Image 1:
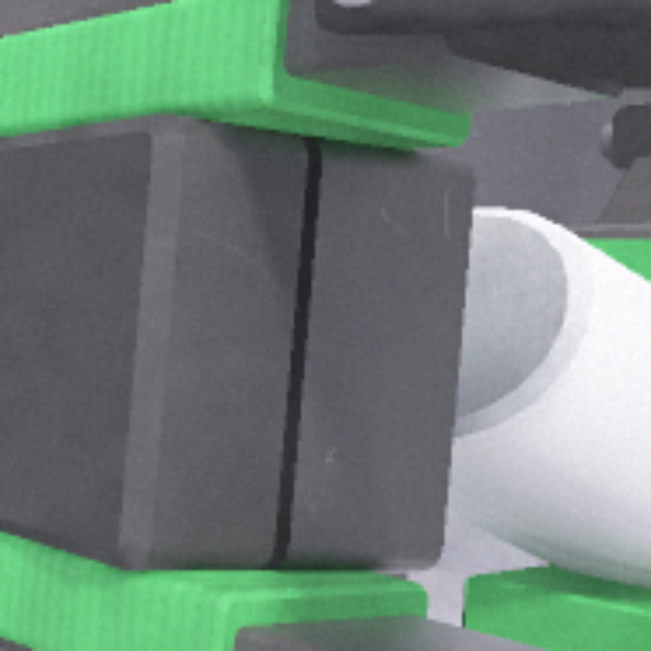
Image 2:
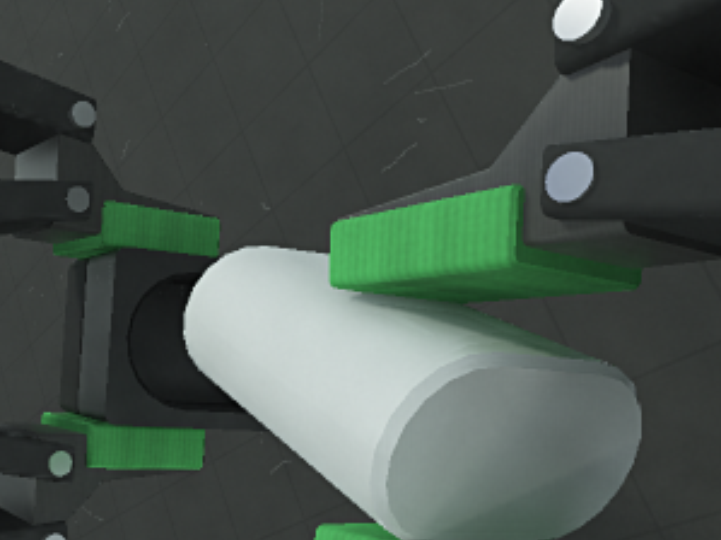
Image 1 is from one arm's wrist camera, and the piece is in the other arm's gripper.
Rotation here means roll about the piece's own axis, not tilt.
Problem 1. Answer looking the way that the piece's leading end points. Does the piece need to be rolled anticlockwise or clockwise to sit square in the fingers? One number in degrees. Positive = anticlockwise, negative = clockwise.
+0.2

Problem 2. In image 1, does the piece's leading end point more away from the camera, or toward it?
Toward

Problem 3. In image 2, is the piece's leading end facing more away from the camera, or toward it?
Away
